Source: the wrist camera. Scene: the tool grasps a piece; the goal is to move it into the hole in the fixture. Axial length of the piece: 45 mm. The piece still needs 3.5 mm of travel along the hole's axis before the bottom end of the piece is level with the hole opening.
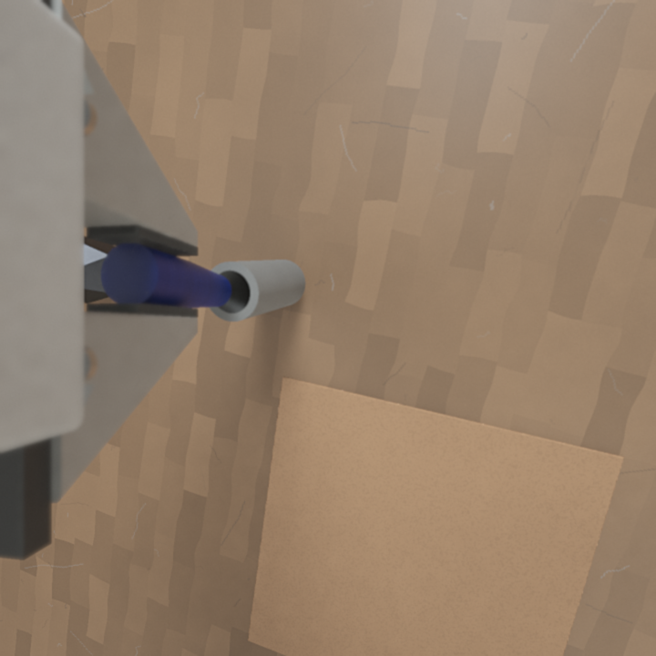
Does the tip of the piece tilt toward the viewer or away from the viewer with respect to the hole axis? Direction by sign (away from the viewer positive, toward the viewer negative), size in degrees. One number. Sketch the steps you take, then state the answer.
Tip at x=216, y=290
30 mm back along its center line: x=166, y=281
If it were straight, that would be at x=157, y=300
The difference has a component of 11.2 px toward the viewer
At about 3.31 px/mm, that's 11.2 / 3.31 = 3.4 mm
Its back end leans asin(3.4 / 30) = 7° that way, so its tip points away from the viewer
So: +7

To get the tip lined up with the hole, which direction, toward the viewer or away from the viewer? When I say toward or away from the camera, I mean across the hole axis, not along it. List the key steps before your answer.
Tip at x=216, y=290, hole at x=230, y=292
Gap along the axis ≈ 3.5 mm
Pushed straight in, it lands at x=221, y=289
Its miss has a component of 8.7 px away from the viewer
Scale that way ≈ 2.72 px/mm
Offset = 8.7 / 2.72 = 3.2 mm
So: toward

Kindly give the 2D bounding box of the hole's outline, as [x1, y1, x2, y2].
[211, 270, 250, 313]

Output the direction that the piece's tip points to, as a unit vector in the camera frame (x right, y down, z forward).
[0.18, 0.00, 0.98]
